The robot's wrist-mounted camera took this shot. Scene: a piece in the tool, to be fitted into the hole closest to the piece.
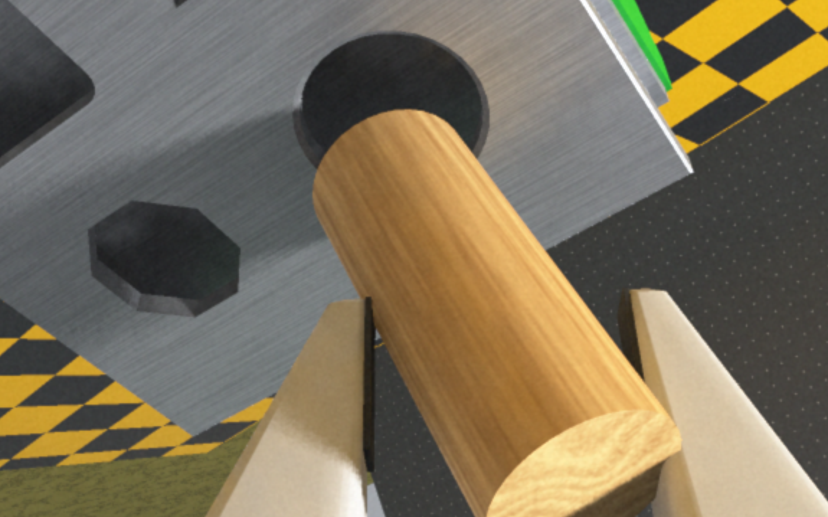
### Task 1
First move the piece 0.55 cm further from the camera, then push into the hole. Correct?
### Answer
No. That move goes the wrong way. Tilt the piece's rear end 20.9 deg to the left, pivoting on its tip. Move the piece 0.55 cm nearer to the camera. Then guide it straight in.
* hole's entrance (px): (391, 121)
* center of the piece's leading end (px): (391, 182)
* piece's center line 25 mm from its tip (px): (464, 297)
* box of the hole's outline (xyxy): [299, 37, 482, 195]
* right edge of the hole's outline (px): (482, 124)
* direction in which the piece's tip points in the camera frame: [-0.40, -0.65, 0.65]
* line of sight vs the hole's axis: 32.7 deg
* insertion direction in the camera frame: [-0.05, -0.70, 0.71]
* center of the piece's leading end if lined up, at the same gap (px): (391, 147)
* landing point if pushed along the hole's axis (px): (391, 155)
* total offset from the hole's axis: 0.55 cm
